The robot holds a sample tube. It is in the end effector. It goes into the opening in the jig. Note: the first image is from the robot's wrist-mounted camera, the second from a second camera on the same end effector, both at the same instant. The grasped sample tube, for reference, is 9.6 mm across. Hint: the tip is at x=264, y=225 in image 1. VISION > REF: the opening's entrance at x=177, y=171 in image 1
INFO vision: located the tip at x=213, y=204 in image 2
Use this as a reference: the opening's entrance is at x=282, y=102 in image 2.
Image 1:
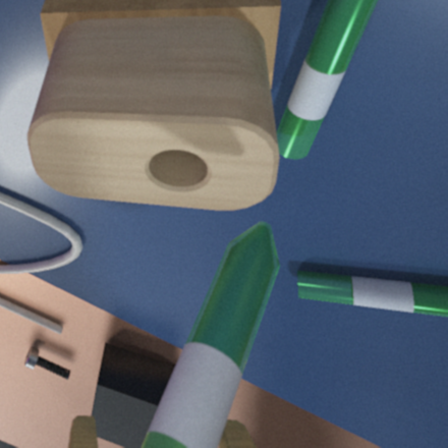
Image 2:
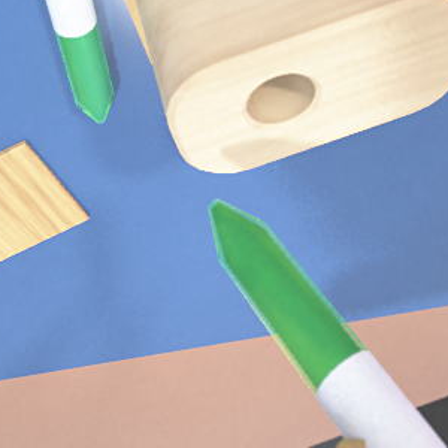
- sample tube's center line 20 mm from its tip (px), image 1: x=234, y=302
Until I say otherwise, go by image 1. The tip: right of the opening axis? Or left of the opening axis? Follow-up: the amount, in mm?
right, 17 mm
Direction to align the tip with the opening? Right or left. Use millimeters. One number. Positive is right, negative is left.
-17
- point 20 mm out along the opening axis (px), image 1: x=174, y=242
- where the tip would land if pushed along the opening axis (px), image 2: x=194, y=138
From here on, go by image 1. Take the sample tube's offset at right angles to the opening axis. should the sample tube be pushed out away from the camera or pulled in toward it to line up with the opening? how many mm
pushed out away from the camera, 1 mm
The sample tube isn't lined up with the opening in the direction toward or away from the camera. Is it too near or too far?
Too near
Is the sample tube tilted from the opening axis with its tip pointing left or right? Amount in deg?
right, 18°
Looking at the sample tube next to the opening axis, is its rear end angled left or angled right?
left
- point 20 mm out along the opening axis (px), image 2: x=321, y=193
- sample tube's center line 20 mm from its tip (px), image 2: x=286, y=299
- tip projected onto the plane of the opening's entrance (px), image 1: x=259, y=172
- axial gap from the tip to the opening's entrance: 14 mm
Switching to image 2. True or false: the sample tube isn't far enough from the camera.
False
